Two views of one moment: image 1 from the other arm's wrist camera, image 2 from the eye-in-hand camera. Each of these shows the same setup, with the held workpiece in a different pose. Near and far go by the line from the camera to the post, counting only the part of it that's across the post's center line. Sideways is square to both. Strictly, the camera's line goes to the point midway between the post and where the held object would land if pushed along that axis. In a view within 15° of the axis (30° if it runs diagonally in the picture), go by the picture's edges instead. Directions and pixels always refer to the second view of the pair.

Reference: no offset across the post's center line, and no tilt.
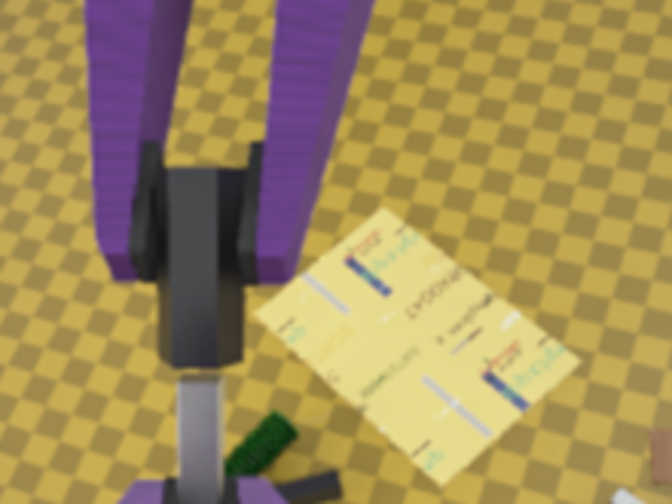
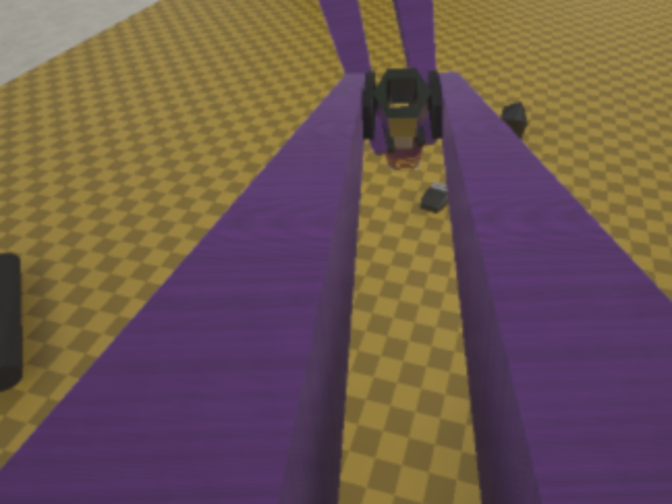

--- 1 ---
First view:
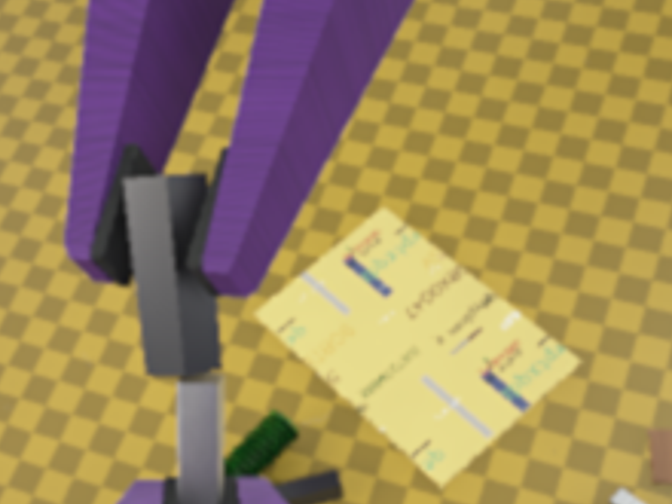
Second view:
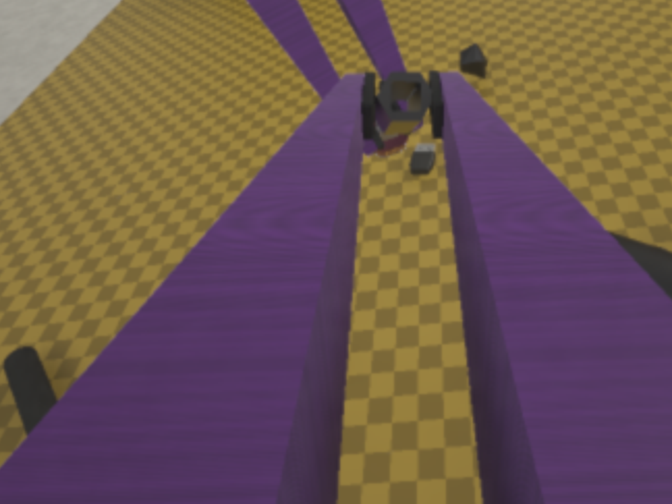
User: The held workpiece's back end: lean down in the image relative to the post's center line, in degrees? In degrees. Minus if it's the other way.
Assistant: -1
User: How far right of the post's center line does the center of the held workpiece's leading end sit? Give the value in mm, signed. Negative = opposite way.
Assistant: +2
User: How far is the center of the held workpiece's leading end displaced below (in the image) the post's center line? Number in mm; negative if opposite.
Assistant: -1
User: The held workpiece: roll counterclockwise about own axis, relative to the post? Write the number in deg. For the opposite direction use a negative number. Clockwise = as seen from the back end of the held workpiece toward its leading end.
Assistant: -17

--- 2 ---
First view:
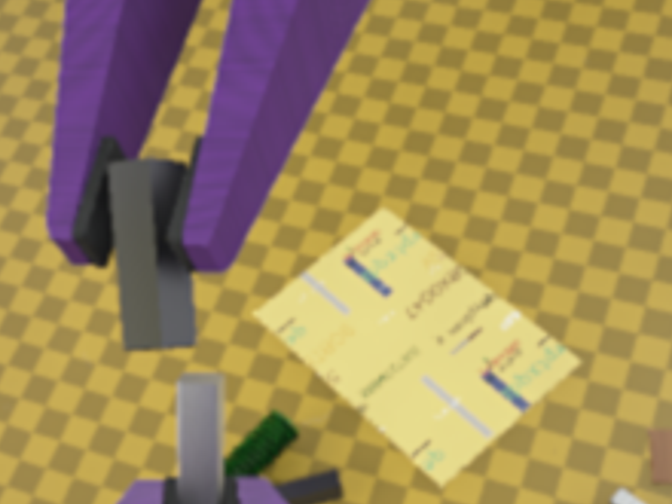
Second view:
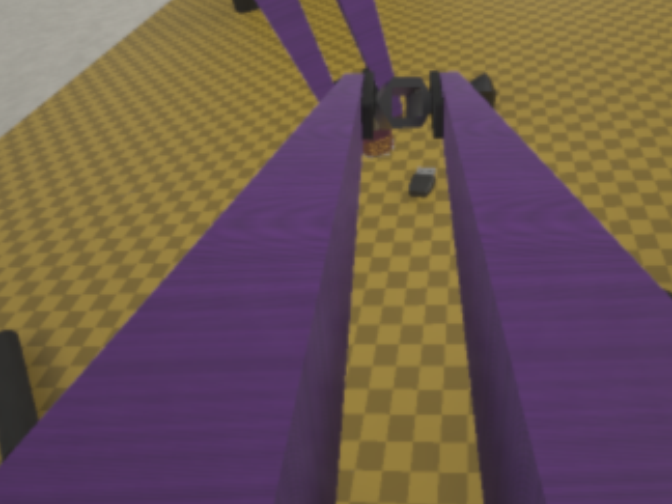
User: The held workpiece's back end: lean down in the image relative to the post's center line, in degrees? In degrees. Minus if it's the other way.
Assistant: +9
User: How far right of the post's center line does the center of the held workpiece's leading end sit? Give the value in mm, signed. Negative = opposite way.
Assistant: +9
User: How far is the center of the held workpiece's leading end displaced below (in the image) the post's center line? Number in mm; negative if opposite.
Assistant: +4
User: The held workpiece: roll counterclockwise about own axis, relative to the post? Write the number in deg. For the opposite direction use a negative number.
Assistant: -12

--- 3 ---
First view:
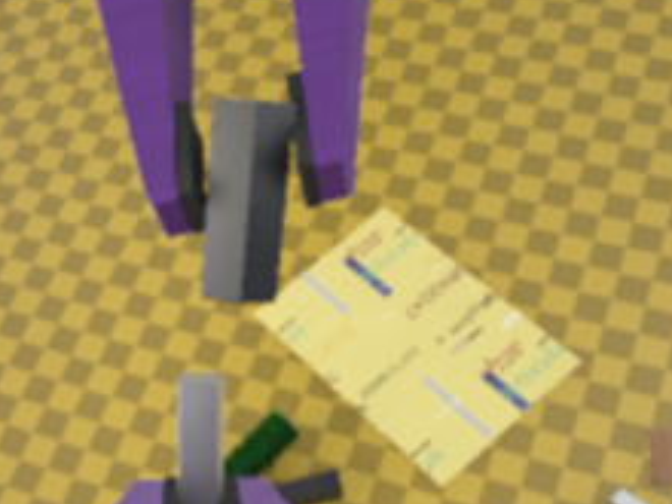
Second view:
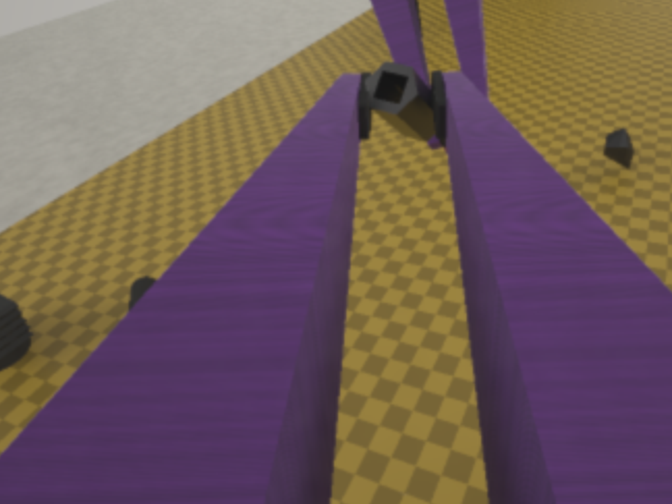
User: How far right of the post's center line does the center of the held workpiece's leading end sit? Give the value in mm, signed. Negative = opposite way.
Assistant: -8
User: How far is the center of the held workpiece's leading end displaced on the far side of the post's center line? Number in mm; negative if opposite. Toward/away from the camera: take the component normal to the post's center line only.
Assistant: -5
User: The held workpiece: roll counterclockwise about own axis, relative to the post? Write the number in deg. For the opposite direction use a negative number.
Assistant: -20
